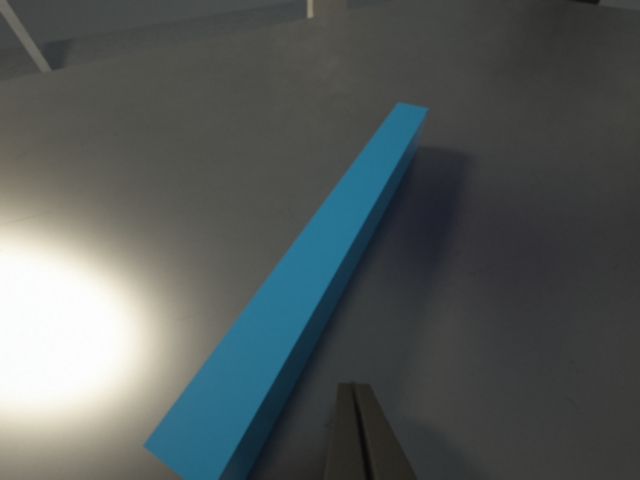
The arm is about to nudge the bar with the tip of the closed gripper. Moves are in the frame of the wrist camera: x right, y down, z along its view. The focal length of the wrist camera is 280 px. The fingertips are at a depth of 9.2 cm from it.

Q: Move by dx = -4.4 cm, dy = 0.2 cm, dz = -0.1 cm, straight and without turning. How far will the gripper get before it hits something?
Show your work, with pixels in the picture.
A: Path of the gripper's tip: (352, 393) to (215, 401)
Height above the table: 1.5 cm to 1.5 cm
After 1.9 cm, a finger hits the bar at (278, 387).
Answer: About 1.9 cm
